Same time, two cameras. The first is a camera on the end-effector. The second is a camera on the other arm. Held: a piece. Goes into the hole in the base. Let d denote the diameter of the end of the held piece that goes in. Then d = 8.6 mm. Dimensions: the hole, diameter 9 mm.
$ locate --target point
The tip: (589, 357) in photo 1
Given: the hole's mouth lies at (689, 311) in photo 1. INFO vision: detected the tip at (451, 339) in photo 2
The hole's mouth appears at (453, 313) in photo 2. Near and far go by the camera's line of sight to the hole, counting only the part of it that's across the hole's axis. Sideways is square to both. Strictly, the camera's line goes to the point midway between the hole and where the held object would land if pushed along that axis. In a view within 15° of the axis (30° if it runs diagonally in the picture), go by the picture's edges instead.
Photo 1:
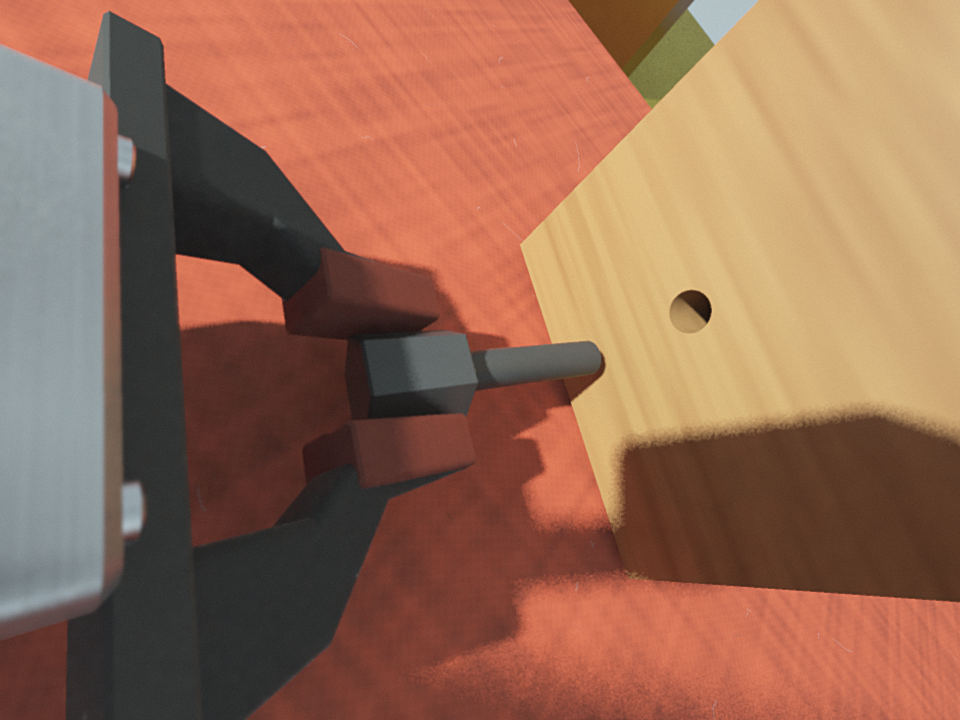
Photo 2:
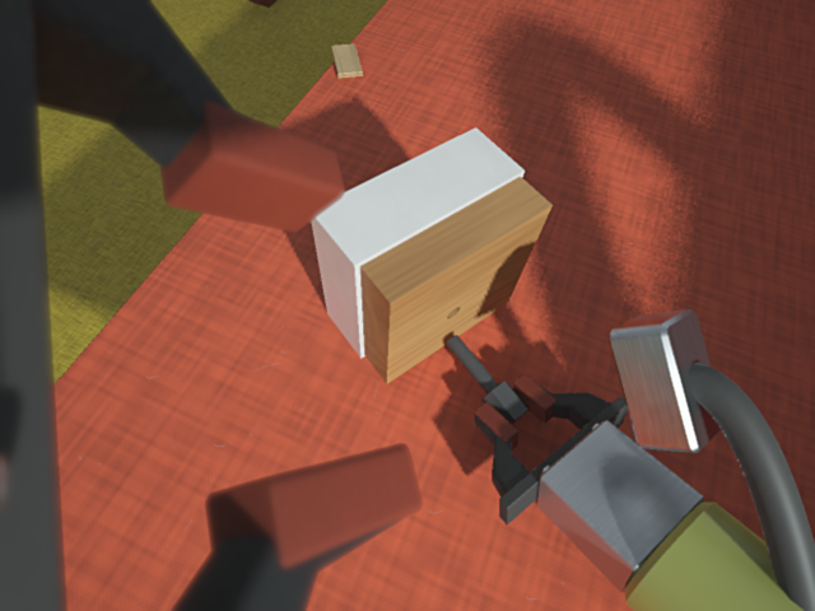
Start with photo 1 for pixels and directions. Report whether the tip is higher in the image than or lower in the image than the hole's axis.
Lower

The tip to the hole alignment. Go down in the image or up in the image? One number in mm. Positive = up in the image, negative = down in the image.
+9.2

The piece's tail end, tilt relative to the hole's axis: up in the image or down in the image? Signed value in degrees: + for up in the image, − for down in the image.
-1

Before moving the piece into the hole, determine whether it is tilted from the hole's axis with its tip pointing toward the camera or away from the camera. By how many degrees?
Toward, 3°

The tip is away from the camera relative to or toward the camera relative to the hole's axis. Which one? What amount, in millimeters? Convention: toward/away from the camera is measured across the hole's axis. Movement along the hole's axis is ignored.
Away, 23.7 mm

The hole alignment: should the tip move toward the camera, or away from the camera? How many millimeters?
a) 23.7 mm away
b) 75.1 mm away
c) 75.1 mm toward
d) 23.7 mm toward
d

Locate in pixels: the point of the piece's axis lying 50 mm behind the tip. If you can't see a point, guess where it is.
(397, 379)

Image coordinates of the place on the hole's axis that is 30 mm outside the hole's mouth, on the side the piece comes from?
(589, 311)

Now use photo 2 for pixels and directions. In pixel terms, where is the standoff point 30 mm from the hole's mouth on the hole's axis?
(490, 354)

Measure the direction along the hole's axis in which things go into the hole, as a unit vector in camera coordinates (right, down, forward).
[-0.60, -0.71, 0.38]

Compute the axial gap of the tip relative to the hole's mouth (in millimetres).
3.8 mm

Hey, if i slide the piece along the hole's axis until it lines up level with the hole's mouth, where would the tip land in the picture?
(447, 334)

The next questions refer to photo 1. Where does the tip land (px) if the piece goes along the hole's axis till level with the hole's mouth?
(600, 356)

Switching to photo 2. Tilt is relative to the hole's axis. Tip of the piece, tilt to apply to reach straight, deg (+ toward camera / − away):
-3°

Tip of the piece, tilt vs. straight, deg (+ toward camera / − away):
3°
